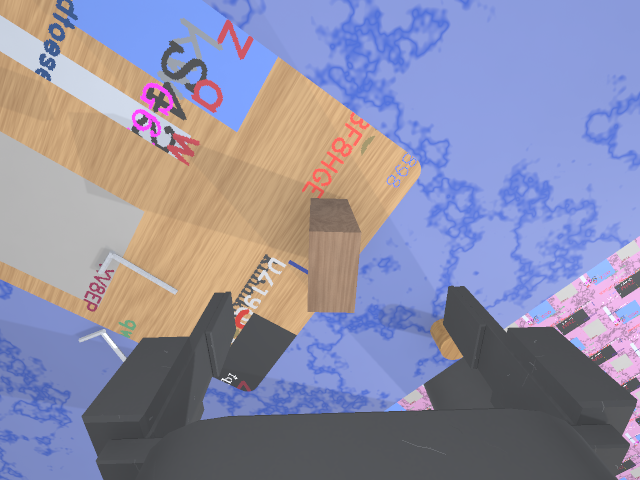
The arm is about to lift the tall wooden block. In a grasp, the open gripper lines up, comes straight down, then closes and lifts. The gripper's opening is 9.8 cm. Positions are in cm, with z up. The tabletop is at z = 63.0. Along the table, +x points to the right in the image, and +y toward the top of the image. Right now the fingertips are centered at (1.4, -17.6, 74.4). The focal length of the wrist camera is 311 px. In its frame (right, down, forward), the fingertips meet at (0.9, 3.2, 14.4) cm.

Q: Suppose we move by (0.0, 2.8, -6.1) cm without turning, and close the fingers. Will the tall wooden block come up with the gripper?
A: Yes.

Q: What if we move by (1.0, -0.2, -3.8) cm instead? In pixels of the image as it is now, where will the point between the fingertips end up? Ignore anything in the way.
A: (351, 273)

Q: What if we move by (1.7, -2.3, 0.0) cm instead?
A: (373, 347)
